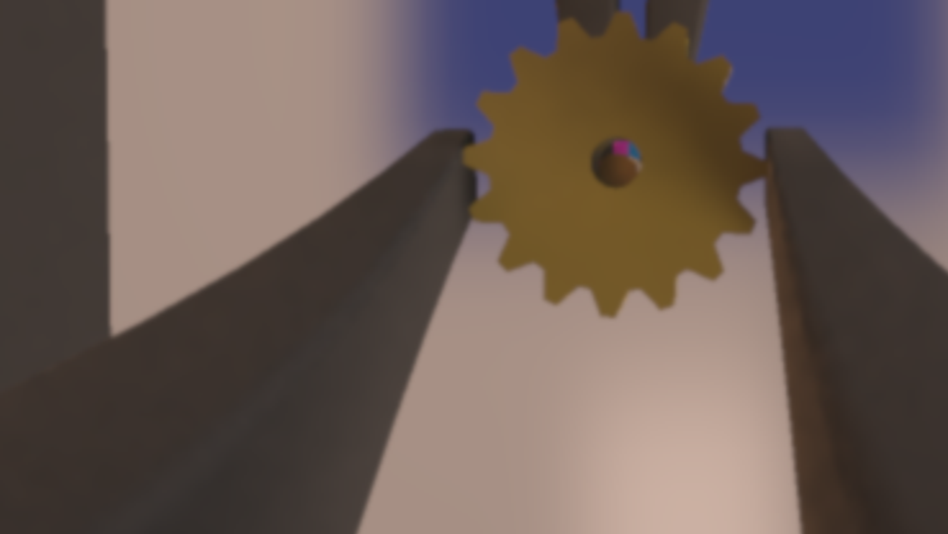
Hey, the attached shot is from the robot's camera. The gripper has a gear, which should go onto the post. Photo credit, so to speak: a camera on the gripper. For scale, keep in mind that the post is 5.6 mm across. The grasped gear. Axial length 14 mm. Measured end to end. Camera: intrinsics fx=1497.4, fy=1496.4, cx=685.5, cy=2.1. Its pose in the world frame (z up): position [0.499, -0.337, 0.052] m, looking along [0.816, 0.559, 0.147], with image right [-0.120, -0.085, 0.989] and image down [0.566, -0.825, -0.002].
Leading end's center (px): [622, 164]
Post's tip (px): [617, 175]
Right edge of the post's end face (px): [639, 175]
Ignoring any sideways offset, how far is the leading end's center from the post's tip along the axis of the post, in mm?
Unclear from nearly end-on: roughly 0 to 20 mm. A side view would help.
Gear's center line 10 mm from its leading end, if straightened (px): [617, 163]
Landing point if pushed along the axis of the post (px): [623, 165]
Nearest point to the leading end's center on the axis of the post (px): [615, 175]
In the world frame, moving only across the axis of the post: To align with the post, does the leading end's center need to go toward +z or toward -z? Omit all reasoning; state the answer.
-z
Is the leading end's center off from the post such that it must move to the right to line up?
No
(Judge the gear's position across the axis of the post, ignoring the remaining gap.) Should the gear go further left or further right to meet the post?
left
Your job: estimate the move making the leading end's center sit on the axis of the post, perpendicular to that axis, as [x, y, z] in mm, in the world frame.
[0.7, -1.1, -0.8]
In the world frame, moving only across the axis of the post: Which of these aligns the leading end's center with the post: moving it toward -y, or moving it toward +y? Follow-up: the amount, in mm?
1.1 mm -y
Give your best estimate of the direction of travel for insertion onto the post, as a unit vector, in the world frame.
[0.88, 0.45, 0.16]
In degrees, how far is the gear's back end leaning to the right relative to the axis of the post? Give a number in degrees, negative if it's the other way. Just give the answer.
0
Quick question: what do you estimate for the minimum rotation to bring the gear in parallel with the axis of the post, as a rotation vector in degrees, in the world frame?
[0, 0, 0]
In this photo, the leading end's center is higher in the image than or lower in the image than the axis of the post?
Higher
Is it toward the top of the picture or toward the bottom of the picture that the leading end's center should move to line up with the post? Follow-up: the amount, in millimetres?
1.3 mm down
